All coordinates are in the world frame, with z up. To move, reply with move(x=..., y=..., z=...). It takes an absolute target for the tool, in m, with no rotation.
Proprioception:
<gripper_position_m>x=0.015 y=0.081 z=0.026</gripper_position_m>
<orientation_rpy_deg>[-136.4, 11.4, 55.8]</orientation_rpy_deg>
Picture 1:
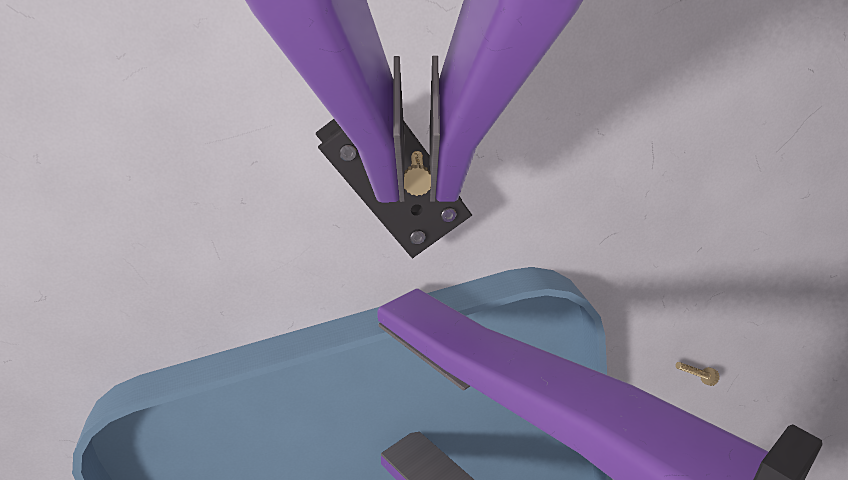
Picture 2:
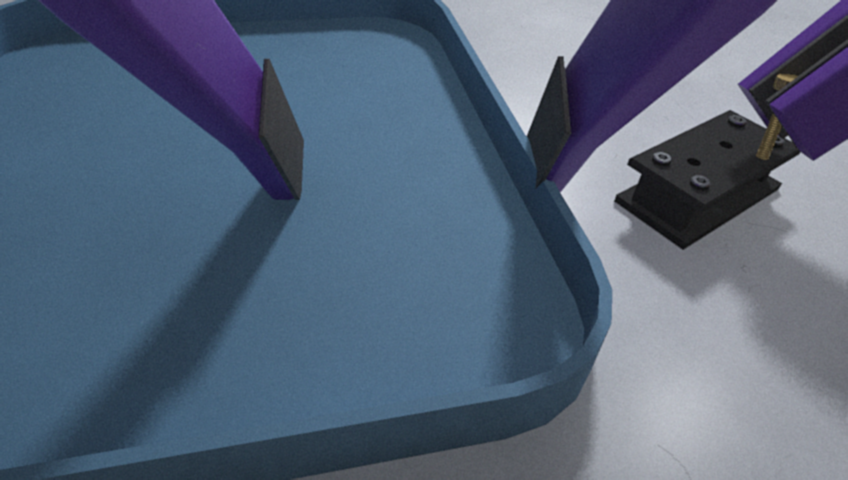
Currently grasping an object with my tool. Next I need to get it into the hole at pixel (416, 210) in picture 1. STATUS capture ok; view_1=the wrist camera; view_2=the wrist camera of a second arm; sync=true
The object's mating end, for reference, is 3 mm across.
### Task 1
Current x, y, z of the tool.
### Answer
x=0.015 y=0.081 z=0.026
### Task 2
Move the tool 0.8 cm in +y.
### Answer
move(x=0.015, y=0.089, z=0.026)
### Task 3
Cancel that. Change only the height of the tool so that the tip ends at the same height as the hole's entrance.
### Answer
move(x=0.015, y=0.081, z=0.024)
